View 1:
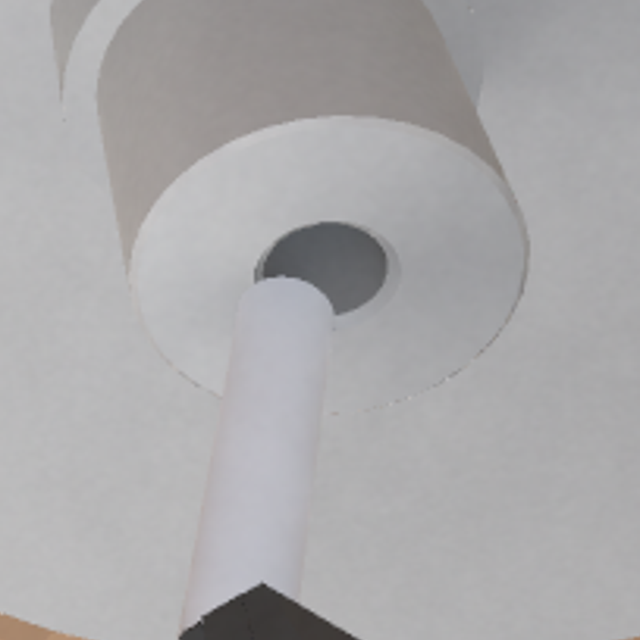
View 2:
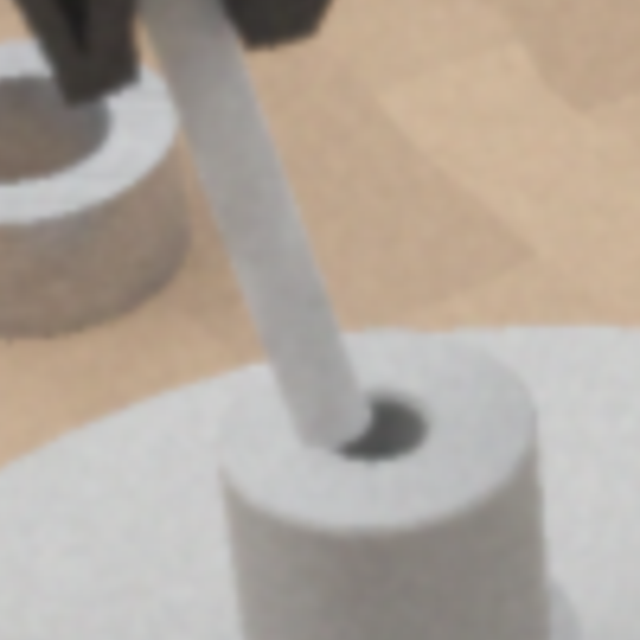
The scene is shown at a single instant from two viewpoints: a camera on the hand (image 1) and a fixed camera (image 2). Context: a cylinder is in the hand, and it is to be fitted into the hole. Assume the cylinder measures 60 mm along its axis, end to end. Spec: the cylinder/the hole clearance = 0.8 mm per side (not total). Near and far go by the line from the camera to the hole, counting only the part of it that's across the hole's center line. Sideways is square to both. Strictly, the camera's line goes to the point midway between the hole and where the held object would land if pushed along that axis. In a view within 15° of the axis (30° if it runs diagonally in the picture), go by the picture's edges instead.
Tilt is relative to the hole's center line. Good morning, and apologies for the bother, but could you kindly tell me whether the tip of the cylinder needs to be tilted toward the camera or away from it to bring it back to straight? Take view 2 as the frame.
Away

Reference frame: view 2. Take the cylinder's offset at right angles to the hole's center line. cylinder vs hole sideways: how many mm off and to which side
2.6 mm, left

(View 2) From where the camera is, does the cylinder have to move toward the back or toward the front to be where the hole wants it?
back

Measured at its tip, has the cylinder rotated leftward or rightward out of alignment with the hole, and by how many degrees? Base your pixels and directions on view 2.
Rightward, 12°

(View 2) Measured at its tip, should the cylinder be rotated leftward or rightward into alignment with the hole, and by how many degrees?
Leftward, 12°
